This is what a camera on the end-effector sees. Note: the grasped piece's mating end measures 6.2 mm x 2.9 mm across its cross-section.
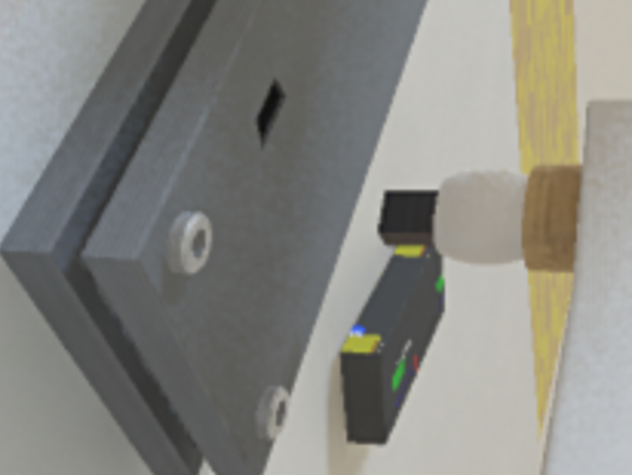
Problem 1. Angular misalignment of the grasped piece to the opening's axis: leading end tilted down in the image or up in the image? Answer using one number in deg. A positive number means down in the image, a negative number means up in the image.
3
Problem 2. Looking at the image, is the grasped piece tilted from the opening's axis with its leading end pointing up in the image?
no
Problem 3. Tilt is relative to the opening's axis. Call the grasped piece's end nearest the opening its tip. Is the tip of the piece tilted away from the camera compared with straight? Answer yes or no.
yes
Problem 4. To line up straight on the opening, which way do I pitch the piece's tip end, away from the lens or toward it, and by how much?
Toward the lens, 4°
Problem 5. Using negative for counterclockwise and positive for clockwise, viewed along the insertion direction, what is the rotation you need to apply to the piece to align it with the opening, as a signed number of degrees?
+18°
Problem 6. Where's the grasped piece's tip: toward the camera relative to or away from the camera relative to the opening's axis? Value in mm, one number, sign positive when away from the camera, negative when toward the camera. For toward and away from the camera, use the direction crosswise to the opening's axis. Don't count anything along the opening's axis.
15.1
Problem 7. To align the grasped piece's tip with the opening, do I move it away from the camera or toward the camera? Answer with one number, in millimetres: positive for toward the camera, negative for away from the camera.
15.1
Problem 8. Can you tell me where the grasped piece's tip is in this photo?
(384, 215)
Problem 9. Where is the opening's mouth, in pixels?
(270, 110)
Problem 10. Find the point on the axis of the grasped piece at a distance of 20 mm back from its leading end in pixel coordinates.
(559, 217)
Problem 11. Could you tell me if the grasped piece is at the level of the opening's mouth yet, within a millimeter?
no
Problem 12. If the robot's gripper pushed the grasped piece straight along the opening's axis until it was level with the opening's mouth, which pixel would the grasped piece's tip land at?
(311, 210)
